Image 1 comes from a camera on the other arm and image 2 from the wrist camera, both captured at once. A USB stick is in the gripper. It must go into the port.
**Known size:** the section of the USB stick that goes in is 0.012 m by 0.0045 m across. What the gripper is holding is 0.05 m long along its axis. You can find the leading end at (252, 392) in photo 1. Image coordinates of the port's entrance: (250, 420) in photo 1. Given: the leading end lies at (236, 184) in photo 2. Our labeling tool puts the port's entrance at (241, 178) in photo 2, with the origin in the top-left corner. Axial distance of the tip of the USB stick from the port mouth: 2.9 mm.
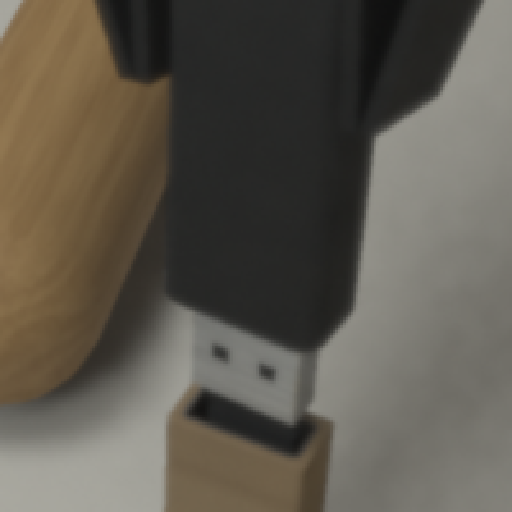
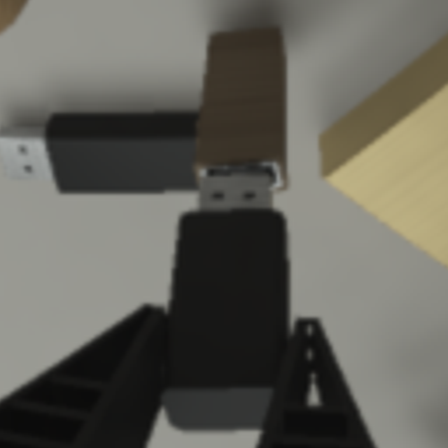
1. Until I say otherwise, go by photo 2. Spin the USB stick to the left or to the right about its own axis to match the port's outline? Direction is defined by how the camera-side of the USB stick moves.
left
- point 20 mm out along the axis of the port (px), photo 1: (261, 269)
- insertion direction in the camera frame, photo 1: [-0.01, 0.68, 0.74]
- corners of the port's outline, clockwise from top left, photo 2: (203, 170), (274, 163), (278, 185), (209, 191)

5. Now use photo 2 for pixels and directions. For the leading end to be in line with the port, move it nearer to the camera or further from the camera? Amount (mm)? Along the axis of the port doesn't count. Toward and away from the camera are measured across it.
further, 0.9 mm

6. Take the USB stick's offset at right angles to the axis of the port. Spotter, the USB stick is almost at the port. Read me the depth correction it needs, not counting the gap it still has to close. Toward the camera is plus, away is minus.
-0.9 mm
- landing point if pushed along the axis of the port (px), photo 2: (237, 173)
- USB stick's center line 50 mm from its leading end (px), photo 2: (226, 409)
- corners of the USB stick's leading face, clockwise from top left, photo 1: (212, 357), (314, 401), (293, 427), (189, 382)
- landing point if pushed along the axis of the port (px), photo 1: (250, 412)
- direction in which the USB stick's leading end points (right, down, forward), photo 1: [-0.01, 0.69, 0.73]
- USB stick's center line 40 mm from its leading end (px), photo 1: (276, 53)
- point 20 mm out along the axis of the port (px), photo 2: (238, 256)
